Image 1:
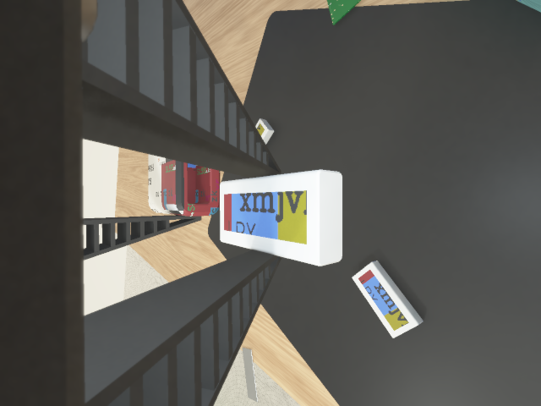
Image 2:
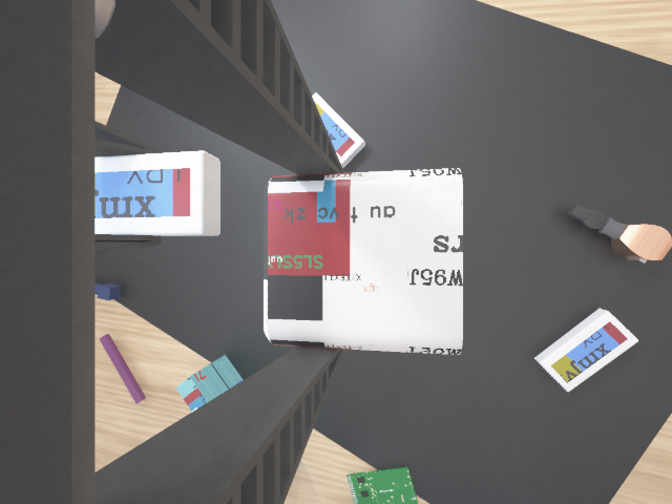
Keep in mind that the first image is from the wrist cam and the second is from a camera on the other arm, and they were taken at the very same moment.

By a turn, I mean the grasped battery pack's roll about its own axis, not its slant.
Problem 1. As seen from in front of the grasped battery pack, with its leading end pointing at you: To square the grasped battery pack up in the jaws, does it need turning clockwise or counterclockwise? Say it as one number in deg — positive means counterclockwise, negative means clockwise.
0
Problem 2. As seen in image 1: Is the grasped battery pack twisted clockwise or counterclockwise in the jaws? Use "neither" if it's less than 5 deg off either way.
neither
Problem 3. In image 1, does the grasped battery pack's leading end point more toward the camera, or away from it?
Away
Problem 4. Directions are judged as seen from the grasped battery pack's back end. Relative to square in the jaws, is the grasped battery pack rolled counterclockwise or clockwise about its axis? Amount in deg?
0 deg
